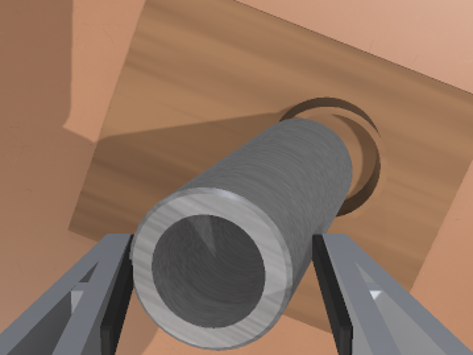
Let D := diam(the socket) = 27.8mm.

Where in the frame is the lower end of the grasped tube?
(299, 170)
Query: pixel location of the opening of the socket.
(326, 166)
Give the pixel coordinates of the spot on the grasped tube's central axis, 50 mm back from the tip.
(254, 219)
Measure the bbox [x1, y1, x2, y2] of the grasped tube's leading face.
[248, 118, 352, 222]
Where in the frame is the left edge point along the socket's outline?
(273, 165)
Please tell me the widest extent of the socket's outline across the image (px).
108 px
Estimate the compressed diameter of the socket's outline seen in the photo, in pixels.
103 px
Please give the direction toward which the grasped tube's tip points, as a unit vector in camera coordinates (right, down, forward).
[0.26, -0.19, 0.95]
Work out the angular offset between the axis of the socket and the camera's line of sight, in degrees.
13 degrees
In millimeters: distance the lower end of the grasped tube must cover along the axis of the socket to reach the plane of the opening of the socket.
Unclear from nearly end-on: probably 3 to 26 mm. A side view would settle it.
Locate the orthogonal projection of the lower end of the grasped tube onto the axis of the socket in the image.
(327, 174)
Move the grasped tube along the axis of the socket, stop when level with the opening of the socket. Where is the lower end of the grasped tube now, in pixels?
(299, 163)
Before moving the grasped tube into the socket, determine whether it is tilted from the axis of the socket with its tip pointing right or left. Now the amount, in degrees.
right, 9 degrees
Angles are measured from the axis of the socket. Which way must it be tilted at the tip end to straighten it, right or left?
left
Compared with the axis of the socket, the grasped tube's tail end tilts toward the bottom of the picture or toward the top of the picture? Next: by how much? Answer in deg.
up, 2 degrees
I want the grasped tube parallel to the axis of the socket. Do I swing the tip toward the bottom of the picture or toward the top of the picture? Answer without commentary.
up
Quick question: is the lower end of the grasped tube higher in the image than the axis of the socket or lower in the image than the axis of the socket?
higher
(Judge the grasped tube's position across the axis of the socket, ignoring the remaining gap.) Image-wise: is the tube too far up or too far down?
Too far up
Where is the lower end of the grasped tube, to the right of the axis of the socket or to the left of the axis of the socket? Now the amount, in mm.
left, 7.0 mm
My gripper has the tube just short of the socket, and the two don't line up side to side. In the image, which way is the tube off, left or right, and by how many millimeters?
Left, 7.0 mm
